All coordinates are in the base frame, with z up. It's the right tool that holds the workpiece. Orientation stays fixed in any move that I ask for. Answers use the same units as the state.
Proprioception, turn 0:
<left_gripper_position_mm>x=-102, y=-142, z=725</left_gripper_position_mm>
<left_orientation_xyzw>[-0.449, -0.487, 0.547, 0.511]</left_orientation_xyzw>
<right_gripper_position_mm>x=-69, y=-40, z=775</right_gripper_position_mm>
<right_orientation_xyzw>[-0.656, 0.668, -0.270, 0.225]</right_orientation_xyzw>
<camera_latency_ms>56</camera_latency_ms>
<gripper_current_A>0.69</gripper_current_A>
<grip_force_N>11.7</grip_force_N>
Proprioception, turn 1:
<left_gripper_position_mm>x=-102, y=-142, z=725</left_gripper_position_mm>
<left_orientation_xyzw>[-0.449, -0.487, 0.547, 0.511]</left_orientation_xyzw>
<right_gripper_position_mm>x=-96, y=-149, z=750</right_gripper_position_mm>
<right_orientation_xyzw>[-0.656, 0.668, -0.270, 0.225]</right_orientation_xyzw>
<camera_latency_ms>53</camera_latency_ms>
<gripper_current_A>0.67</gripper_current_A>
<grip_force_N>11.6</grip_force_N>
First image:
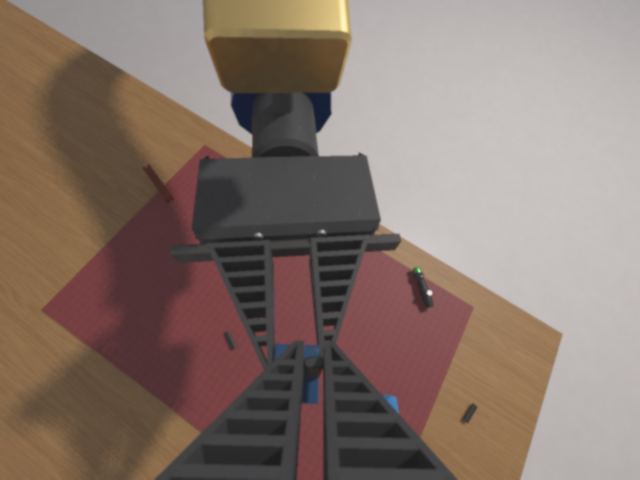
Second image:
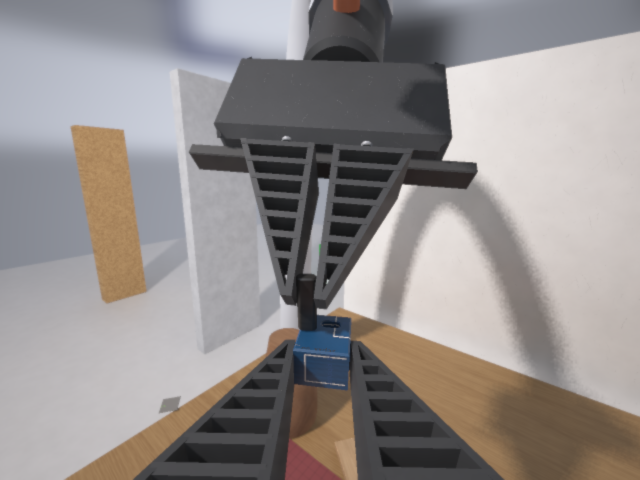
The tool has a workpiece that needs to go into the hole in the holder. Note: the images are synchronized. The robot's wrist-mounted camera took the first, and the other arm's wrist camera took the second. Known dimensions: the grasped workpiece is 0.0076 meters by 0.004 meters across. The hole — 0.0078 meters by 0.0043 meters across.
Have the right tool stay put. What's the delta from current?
x=0, y=0, z=0
